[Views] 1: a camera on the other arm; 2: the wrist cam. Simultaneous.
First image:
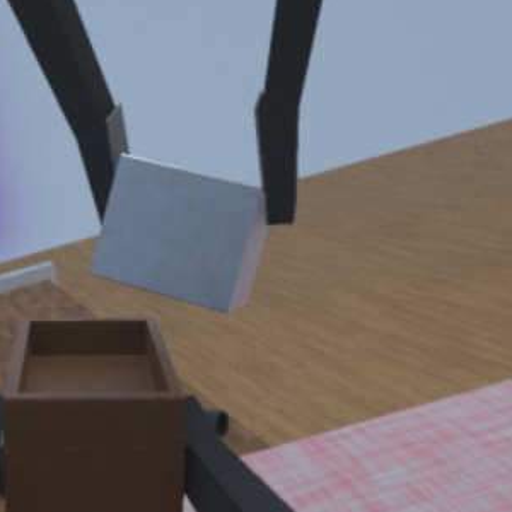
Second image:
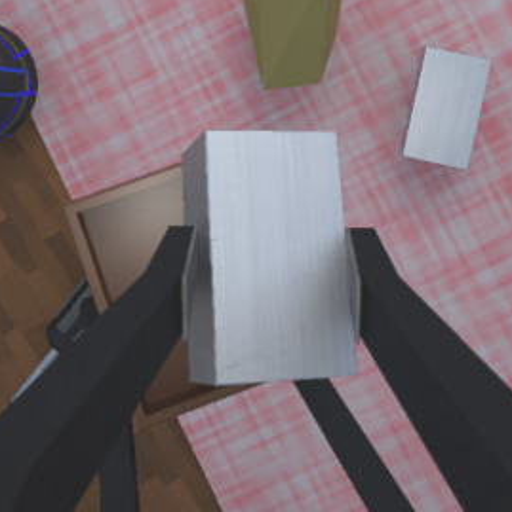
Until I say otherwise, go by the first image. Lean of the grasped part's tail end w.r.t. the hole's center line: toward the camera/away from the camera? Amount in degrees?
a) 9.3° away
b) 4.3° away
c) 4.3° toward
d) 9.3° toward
a

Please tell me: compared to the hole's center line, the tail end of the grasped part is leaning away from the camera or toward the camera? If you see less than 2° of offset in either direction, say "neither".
Away

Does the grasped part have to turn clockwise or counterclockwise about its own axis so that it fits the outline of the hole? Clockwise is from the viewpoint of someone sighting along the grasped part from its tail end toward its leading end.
Counterclockwise

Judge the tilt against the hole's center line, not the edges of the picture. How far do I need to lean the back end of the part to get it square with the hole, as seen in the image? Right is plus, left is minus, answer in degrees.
-14.5°

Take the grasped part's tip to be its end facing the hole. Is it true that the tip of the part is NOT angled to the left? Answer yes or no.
no

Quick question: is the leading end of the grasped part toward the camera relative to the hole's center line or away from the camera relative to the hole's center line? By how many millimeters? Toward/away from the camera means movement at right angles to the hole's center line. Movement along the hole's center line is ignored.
Away, 3.8 mm

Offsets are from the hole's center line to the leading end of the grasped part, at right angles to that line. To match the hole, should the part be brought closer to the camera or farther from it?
Closer

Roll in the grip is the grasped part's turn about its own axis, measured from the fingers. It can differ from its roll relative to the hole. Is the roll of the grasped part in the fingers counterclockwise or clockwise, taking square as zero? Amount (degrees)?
Counterclockwise, 4.2°

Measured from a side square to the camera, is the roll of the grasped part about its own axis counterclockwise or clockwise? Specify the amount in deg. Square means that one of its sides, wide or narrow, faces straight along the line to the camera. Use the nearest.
Clockwise, 8.5°

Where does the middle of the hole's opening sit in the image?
(90, 351)

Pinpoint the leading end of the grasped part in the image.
(176, 290)

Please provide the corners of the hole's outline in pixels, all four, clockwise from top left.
(29, 320), (146, 319), (170, 391), (17, 393)

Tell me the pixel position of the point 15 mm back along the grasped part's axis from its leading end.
(194, 223)

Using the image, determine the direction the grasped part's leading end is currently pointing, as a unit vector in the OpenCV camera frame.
[-0.26, 0.97, 0.03]

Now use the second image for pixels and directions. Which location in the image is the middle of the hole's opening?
(170, 292)

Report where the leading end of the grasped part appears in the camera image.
(247, 261)

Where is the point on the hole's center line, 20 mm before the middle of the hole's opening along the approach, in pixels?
(168, 308)

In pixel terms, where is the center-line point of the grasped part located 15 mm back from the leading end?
(267, 254)

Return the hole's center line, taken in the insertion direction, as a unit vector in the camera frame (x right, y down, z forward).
[-0.06, 0.09, 0.99]

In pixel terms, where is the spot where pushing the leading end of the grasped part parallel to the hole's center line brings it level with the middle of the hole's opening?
(243, 254)

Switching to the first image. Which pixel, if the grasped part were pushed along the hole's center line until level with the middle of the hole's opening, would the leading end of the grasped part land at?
(175, 347)

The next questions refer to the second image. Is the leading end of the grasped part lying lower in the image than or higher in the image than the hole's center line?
Higher

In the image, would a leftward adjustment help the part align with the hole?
Yes

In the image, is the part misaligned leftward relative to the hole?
No
